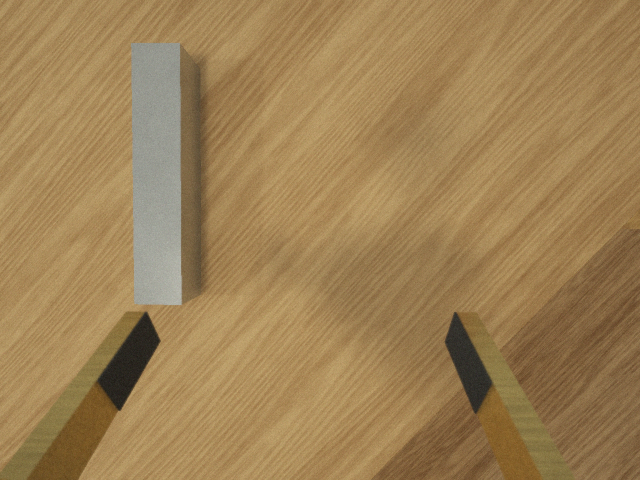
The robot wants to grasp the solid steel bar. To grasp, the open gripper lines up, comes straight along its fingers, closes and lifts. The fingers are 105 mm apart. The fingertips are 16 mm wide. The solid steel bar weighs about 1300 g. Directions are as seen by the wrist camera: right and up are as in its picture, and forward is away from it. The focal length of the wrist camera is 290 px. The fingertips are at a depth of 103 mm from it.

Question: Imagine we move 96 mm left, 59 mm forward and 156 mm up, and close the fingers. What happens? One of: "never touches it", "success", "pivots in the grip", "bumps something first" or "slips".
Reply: never touches it

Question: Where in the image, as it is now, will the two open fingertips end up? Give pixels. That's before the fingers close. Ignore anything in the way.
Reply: [43, 18] and [228, 14]
